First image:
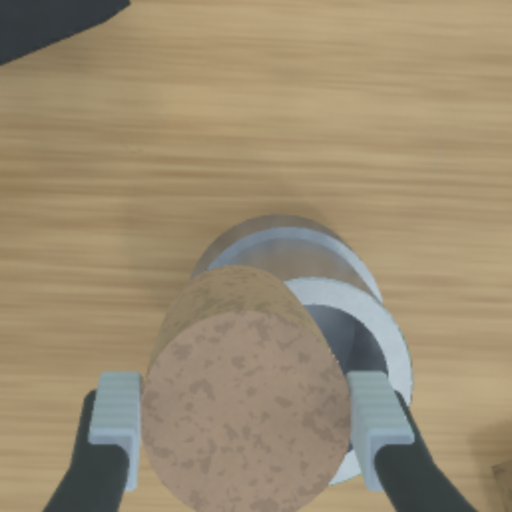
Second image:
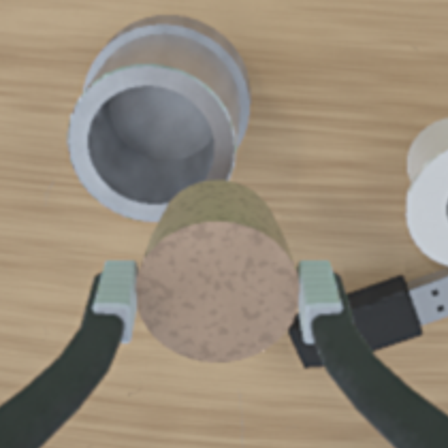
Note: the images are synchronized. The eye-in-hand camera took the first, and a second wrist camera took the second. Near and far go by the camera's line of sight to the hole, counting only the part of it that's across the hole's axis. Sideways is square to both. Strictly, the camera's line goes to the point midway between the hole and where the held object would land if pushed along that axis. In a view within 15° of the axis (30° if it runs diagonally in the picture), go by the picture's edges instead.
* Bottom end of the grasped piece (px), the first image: [235, 338]
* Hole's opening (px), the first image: [312, 383]
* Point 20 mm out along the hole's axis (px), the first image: [339, 442]
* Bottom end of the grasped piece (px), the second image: [217, 234]
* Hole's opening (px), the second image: [150, 146]
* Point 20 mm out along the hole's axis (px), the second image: [135, 188]
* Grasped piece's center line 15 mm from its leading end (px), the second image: [217, 271]
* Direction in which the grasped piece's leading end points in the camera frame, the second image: [0.00, -0.22, 0.97]
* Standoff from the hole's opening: 13 mm
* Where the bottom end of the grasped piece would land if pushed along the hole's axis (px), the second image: [221, 204]
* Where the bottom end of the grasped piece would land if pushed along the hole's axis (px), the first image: [226, 309]
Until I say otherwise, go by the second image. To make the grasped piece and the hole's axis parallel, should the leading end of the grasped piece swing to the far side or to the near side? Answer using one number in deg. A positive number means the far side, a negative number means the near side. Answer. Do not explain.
-3
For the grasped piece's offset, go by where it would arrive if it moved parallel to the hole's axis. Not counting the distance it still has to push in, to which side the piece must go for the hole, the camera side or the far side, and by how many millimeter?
To the camera side, 9 mm.
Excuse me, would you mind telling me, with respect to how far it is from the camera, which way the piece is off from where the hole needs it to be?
Too far from the camera
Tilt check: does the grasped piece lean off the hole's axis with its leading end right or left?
Left
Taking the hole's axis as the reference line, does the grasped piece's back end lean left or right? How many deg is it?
3° right
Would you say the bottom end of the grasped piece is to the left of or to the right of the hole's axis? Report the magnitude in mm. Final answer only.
17 mm right
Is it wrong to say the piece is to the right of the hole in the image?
No
